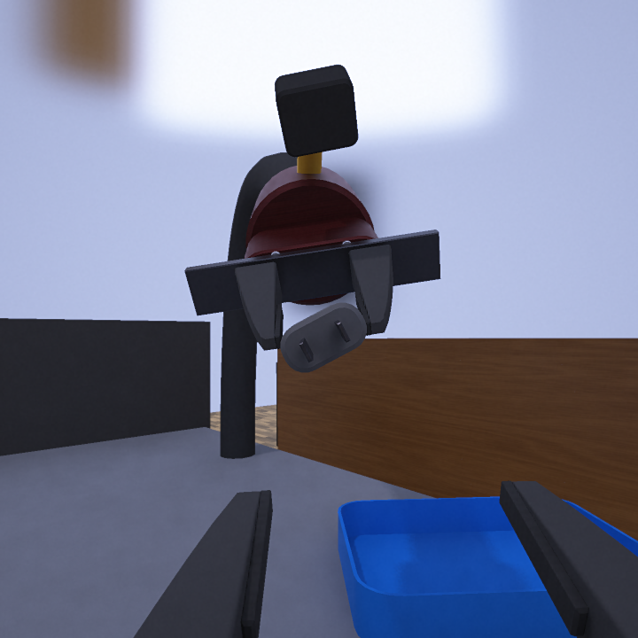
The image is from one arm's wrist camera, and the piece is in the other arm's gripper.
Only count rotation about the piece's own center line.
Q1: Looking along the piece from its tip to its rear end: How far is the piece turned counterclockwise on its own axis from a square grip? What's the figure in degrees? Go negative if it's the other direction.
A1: 19.5
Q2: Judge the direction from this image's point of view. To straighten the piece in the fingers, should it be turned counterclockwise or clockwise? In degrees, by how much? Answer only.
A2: 19.5° clockwise
